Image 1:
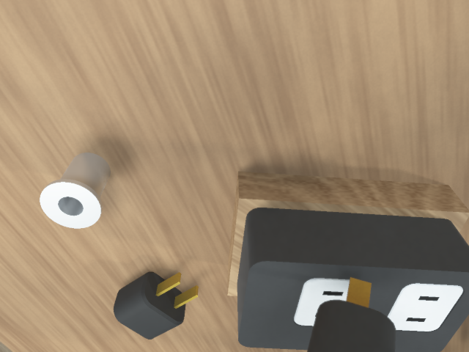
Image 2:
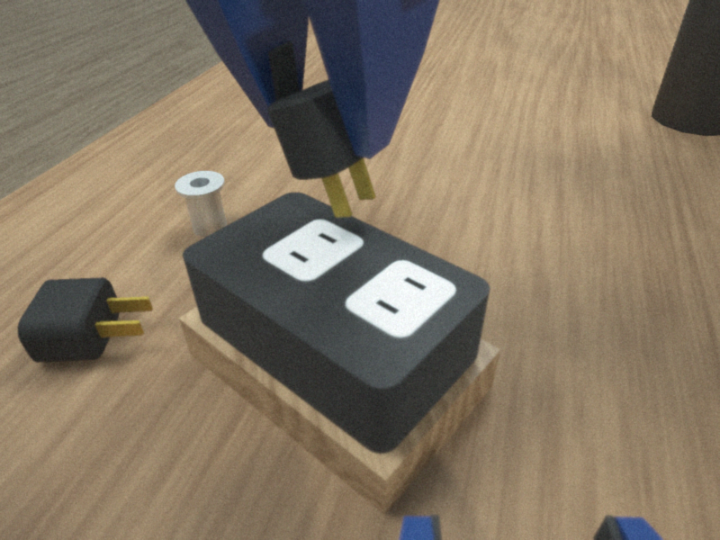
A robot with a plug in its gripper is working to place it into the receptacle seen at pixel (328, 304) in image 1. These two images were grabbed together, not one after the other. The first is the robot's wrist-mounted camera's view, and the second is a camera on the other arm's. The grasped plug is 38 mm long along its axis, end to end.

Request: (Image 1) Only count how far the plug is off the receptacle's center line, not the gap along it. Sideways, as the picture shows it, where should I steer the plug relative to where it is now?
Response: Further left
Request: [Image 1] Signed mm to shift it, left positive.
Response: 10.0 mm
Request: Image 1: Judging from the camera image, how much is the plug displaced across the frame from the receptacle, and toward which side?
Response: 10.0 mm toward the right
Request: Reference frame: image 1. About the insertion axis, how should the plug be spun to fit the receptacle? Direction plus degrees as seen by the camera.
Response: CW 5°
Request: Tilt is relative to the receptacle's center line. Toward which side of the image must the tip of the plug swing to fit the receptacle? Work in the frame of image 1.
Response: Left
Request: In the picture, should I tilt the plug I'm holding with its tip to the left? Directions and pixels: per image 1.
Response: Yes
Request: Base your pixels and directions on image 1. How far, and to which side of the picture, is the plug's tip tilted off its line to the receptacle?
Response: 20° to the right
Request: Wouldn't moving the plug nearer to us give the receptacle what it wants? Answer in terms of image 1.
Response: No
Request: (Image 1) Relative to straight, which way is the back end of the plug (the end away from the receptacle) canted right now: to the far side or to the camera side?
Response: Camera side
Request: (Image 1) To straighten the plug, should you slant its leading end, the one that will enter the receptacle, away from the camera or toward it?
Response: toward
